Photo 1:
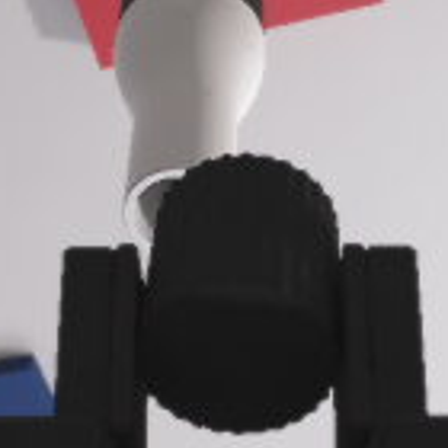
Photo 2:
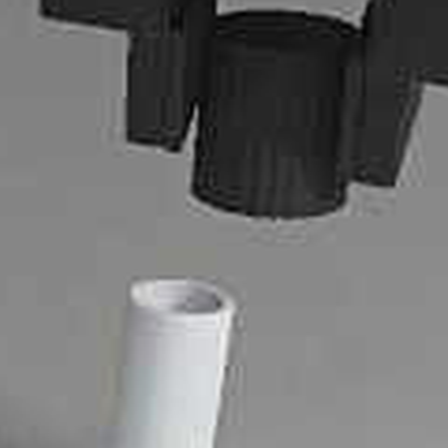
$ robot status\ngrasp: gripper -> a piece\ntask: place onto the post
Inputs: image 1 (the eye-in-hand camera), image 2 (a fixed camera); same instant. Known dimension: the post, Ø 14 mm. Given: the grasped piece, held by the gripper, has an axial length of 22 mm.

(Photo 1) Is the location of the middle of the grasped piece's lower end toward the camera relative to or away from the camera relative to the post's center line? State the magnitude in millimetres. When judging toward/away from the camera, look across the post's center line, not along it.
Toward, 8.1 mm
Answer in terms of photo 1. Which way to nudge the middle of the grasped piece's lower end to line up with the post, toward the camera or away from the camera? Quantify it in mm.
Away, 8.1 mm
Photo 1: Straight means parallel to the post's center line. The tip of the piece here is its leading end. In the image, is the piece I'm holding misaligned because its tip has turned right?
Yes
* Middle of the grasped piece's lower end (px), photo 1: (247, 228)
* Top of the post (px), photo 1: (179, 215)
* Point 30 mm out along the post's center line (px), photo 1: (169, 386)
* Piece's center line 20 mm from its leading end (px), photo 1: (237, 351)
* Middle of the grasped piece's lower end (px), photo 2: (268, 194)
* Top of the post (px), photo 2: (180, 297)
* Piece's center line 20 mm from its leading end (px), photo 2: (283, 43)
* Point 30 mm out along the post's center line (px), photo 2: (213, 74)
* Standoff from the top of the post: 13.2 mm
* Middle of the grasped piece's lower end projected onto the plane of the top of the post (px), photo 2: (253, 290)
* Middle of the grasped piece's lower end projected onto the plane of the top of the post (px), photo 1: (246, 162)
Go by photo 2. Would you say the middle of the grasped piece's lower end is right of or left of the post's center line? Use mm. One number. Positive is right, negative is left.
9.3
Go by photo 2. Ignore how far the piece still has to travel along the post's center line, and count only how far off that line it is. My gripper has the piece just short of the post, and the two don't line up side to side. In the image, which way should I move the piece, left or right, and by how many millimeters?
Left, 9.3 mm
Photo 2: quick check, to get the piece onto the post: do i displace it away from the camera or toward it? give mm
toward the camera, 6.5 mm
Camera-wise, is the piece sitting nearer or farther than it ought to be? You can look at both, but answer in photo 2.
farther
